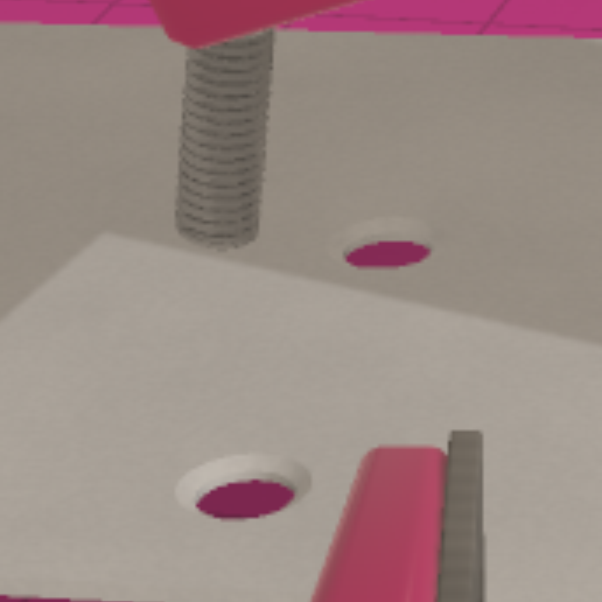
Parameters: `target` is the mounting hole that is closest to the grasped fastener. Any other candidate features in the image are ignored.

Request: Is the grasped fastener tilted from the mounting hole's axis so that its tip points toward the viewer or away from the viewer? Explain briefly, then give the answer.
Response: If it were straight, the grasped fastener would be seen about 66° from end-on
It's seen about 61° from end-on
Its top leans 66 - 61 = 5° toward the viewer, so its tip points away from the viewer
So: away
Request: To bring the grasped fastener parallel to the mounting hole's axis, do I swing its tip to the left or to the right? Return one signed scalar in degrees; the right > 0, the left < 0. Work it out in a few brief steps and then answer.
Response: Tip at [216, 230]
10 mm back along its center line: [226, 101]
If it were straight, that would be at [200, 96]
The difference has a component of 25.6 px to the right
At about 14.73 px/mm, that's 25.6 / 14.73 = 1.7 mm
Its top leans asin(1.7 / 10) = 10° that way, so its tip points to the left
So: 10
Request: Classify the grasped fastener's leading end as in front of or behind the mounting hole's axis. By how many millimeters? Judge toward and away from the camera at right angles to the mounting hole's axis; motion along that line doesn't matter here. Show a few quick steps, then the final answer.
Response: Tip at [216, 230], mounting hole at [243, 486]
Gap along the axis ≈ 22.1 mm
Pushed straight in, it lands at [251, 506]
Its miss has a component of 21.3 px toward the viewer
Scale that way ≈ 6.43 px/mm
Offset = 21.3 / 6.43 = 3.3 mm
So: 3.3 mm in front
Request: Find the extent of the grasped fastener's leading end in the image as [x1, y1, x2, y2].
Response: [175, 209, 257, 250]
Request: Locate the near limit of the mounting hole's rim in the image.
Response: [246, 510]
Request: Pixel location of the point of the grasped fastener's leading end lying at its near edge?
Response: [218, 250]
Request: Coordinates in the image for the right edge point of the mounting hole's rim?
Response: [294, 480]
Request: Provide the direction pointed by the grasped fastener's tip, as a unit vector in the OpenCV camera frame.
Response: [-0.14, 0.80, 0.58]
